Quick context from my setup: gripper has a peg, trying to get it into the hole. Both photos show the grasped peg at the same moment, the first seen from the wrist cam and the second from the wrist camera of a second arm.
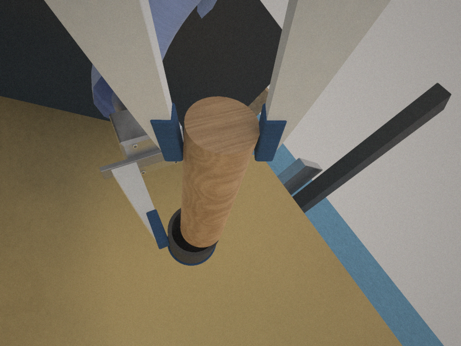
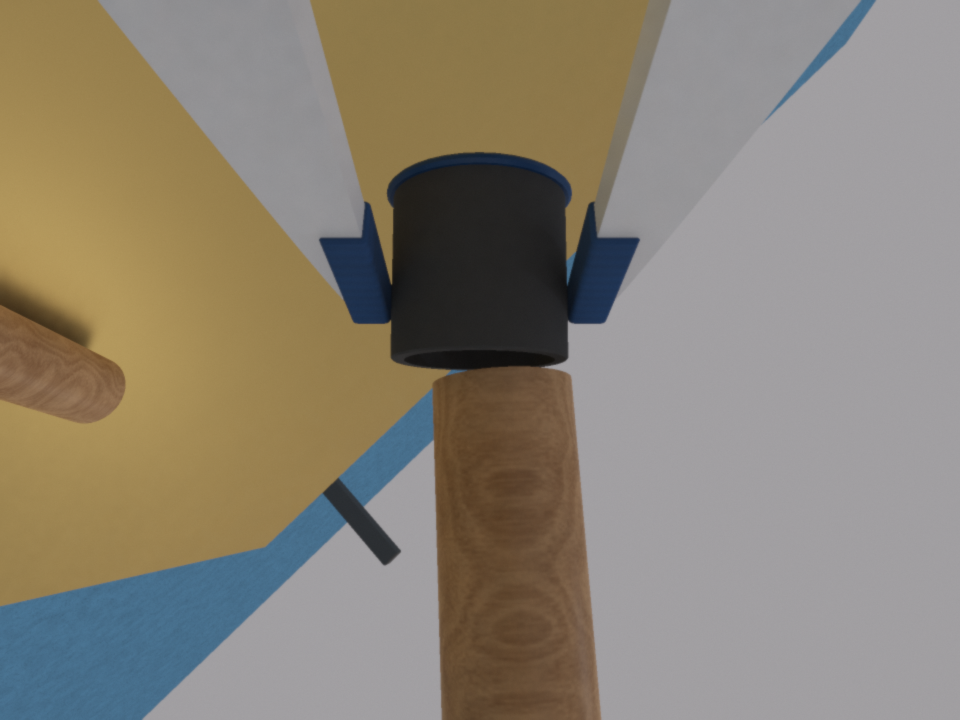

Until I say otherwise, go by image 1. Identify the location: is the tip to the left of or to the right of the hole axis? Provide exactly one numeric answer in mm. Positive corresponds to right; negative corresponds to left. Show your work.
Tip at (201, 226), hole at (194, 229)
Gap along the axis ≈ 4.7 mm
Pushed straight in, it lands at (201, 228)
Its miss has a component of 6.8 px right
Scale that way ≈ 1.36 px/mm
Offset = 6.8 / 1.36 = 5.0 mm
So: 5.0
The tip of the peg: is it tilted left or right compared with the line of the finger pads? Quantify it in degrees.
7 degrees left
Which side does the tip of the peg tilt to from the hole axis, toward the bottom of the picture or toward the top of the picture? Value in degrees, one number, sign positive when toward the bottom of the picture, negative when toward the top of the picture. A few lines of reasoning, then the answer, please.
Tip at (201, 226)
50 mm back along its center line: (208, 194)
If it were straight, that would be at (208, 204)
The difference has a component of 10.2 px toward the top of the picture
At about 1.65 px/mm, that's 10.2 / 1.65 = 6.2 mm
Its back end leans asin(6.2 / 50) = 7° that way, so its tip points toward the bottom of the picture
So: 7
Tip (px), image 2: (501, 382)
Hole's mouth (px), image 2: (479, 361)
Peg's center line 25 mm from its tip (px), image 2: (508, 498)
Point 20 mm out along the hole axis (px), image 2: (479, 452)
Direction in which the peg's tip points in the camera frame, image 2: [-0.05, -0.97, 0.24]
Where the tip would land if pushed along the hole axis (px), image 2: (501, 361)
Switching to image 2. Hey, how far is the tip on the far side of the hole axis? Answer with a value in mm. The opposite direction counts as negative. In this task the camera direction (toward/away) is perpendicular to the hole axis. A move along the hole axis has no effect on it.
1.4
